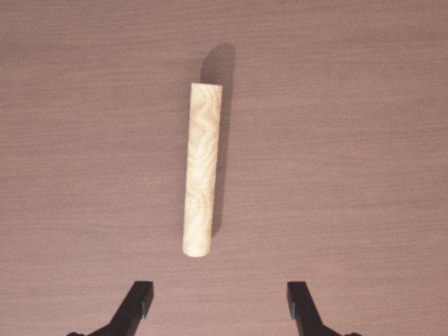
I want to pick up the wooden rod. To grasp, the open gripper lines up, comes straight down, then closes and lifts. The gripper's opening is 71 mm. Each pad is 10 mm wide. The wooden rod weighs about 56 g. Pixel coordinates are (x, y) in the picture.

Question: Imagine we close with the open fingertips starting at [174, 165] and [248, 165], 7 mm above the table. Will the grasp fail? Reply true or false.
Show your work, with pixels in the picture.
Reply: Way in: clear.
The fingers overlap it by 20 mm from their tips.
Width at the pads: 27 mm
Once gripped, the pads press on it about 5° from head-on.
Weight: about 56 g
Center of mass: [201, 172], 5 mm horizontally from the middle of where it's gripped
The pads can hold that.
Answer: false
